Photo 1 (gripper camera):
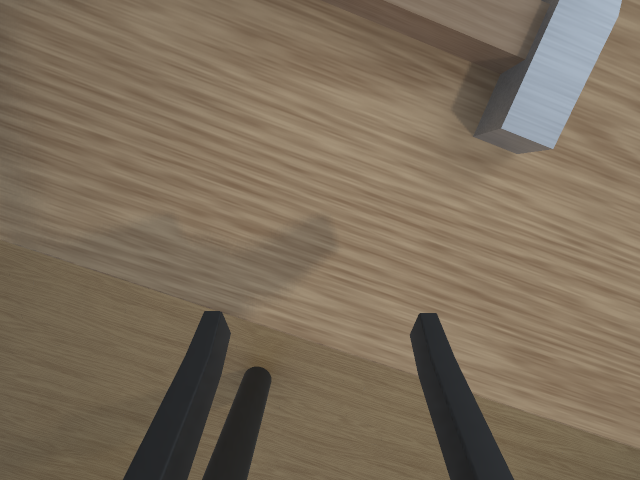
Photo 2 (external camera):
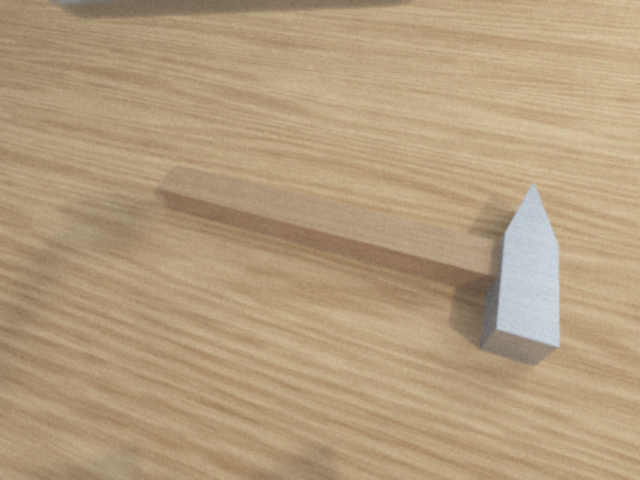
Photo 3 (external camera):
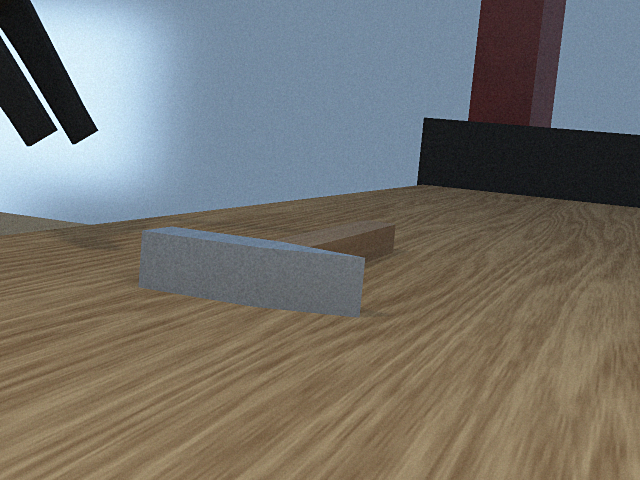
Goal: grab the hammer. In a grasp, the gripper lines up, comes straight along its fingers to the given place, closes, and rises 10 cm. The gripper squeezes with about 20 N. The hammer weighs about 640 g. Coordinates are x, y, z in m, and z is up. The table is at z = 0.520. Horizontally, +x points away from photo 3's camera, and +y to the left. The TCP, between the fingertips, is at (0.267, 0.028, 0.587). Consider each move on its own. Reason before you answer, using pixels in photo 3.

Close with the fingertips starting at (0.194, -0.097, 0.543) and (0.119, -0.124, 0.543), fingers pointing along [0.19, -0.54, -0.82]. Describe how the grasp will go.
Open fingertips: (251, 240) and (295, 266)
Their height above the table: 0.023 m
Way in: clear.
The fingers overlap it by 0.014 m from their tips.
They meet a corner or a slope.
That's too steep for friction to hold.
Answer: It slips out of the fingers as they lift.

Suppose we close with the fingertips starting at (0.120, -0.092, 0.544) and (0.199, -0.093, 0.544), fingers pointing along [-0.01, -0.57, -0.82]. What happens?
Open fingertips: (227, 257) and (244, 236)
Their height above the table: 0.024 m
Way in: clear.
The fingers overlap it by 0.012 m from their tips.
Width at the pads: 0.037 m
Once gripped, the pads press on it about 25° from head-on.
Weight: about 640 g
Center of mass: (248, 265)
That's more twist than the pads can resist.
Answer: It swings in the fingers, since they grip too far from its center of mass.
